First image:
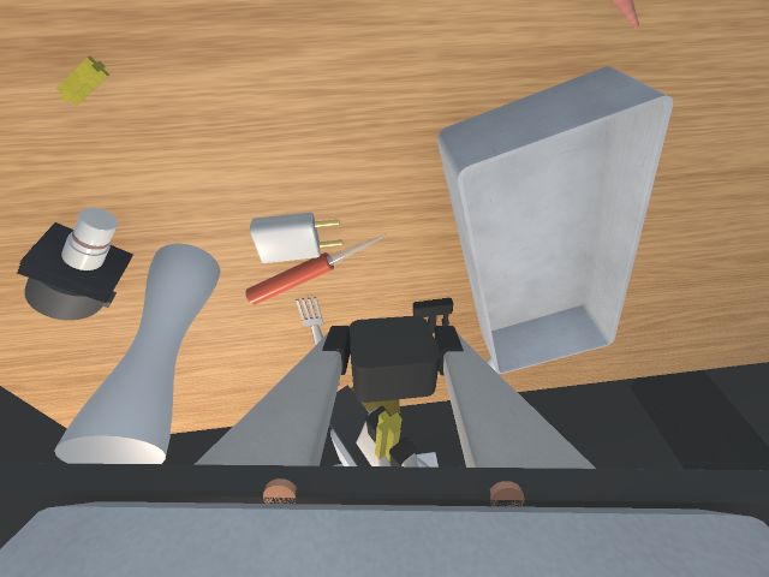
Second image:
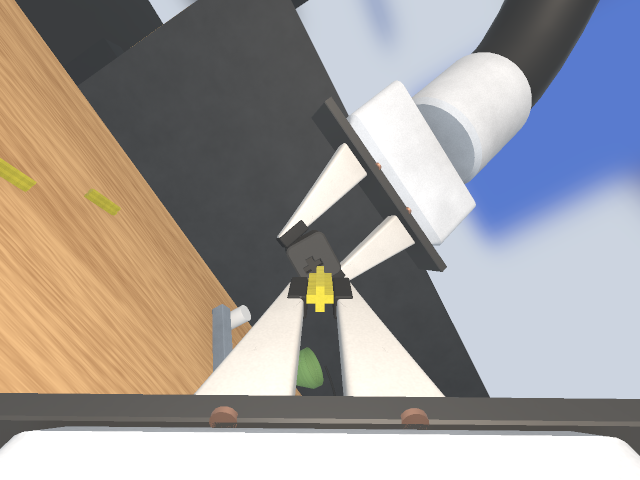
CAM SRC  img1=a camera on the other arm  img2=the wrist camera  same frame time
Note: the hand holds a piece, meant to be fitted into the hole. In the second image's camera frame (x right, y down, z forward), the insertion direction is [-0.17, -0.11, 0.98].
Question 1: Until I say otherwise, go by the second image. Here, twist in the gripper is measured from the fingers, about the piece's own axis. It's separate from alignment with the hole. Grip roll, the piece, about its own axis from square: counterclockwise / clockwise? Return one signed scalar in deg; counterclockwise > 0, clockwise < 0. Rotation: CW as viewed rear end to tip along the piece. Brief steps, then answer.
Across its tip, its midline runs from (309,276) to (331,276)
Square in the fingers, that would run from (309,276) to (331,276)
So it's rolled about 0°
So: 0

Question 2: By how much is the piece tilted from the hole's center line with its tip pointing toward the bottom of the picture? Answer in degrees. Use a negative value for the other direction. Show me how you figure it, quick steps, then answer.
Tip at (320,276)
20 mm back along its center line: (320,292)
If it were straight, that would be at (328,287)
The difference has a component of 4.8 px toward the bottom of the picture
At about 2.48 px/mm, that's 4.8 / 2.48 = 1.9 mm
Its rear end leans asin(1.9 / 20) = 5° that way, so its tip points toward the top of the picture
So: -5

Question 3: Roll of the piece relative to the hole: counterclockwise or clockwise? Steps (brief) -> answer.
Across its tip, its midline runs from (309,276) to (331,276)
Matched to the hole, that would run from (310,281) to (330,271)
So it's rolled about 29° clockwise
So: clockwise

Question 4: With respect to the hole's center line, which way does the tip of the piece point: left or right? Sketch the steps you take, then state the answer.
Tip at (320,276)
20 mm back along its center line: (320,292)
If it were straight, that would be at (328,287)
The difference has a component of 8.5 px left
At about 2.5 px/mm, that's 8.5 / 2.5 = 3.4 mm
Its rear end leans asin(3.4 / 20) = 10° that way, so its tip points right
So: right

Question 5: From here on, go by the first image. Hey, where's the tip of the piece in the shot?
(389,422)

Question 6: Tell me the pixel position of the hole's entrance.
(397,370)

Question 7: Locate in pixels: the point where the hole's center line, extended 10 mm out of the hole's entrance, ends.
(396,389)

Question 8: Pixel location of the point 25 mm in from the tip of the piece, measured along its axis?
(386,448)

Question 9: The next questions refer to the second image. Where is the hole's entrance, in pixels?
(313,266)

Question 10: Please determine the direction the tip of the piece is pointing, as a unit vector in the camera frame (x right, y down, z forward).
[0.00, -0.20, 0.98]

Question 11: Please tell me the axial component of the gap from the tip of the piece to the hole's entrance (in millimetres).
29.0 mm

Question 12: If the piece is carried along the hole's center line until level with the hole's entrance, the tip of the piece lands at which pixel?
(311,264)

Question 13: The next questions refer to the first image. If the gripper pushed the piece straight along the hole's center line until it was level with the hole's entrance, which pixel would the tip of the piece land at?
(392,369)
